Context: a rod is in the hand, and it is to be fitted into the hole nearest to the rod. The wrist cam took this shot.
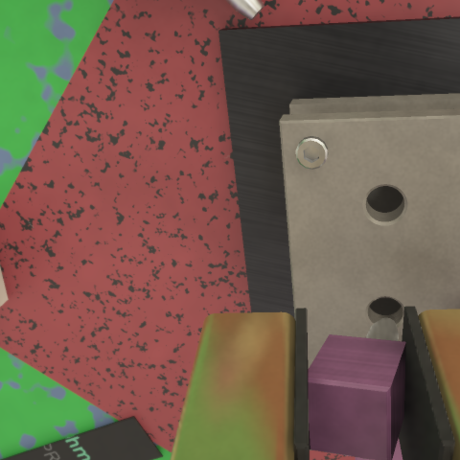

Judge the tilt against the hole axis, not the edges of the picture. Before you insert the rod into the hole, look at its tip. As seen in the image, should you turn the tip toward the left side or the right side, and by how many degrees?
The left side, 11 degrees

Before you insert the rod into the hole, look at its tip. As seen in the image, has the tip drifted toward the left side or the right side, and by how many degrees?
The right side, 11 degrees

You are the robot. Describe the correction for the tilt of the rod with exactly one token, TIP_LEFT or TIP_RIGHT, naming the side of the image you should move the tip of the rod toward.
TIP_LEFT

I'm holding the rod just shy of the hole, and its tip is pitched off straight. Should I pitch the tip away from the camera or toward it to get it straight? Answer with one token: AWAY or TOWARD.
TOWARD

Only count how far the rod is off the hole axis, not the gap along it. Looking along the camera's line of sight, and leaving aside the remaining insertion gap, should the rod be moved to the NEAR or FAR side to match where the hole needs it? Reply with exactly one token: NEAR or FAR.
FAR
